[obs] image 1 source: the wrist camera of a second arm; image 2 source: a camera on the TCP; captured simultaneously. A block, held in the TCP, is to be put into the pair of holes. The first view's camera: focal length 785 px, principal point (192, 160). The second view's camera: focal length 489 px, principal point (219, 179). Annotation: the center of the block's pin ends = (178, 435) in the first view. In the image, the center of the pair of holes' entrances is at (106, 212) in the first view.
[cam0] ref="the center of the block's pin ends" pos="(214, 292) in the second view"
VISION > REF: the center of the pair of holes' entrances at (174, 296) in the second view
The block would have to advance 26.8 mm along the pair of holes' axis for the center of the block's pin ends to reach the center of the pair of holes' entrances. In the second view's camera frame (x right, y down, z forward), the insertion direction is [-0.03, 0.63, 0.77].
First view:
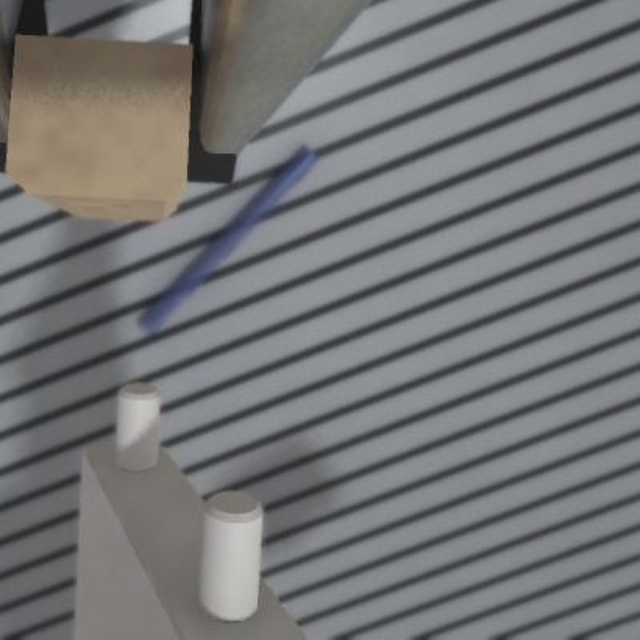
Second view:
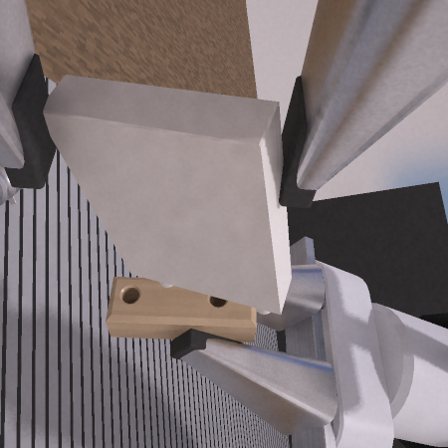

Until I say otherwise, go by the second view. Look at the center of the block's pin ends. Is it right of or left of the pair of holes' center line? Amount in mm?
right, 14.1 mm

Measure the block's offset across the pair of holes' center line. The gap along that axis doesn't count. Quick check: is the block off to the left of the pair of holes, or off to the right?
It's off to the right.

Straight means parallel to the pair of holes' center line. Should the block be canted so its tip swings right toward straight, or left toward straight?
Left

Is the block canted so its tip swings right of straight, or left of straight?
Right

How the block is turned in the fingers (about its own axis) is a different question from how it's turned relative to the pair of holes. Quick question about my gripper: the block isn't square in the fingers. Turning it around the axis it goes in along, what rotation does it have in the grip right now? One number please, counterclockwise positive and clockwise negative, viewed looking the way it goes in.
-18°

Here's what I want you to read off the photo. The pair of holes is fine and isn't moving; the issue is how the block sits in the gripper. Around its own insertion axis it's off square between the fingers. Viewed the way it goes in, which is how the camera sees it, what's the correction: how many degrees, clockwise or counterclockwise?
18 degrees counterclockwise

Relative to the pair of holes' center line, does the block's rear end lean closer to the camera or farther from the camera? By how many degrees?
farther, 1 degree

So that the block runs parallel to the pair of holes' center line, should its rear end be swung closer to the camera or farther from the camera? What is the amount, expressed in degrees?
closer, 1 degree

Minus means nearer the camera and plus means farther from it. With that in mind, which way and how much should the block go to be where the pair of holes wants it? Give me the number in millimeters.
+12.4 mm

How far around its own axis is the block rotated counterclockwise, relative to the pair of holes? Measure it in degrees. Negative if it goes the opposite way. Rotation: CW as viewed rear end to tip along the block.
-18

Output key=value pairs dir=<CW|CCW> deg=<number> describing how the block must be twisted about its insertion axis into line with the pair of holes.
dir=CCW deg=18
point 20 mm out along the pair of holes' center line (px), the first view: (98, 356)
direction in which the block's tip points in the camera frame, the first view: [0.05, -1.00, -0.05]
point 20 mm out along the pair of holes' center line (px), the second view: (171, 270)
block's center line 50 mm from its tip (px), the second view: (183, 199)
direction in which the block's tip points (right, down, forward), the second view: [0.15, 0.63, 0.76]
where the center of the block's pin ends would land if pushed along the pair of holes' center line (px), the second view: (213, 326)
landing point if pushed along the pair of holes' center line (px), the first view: (189, 209)
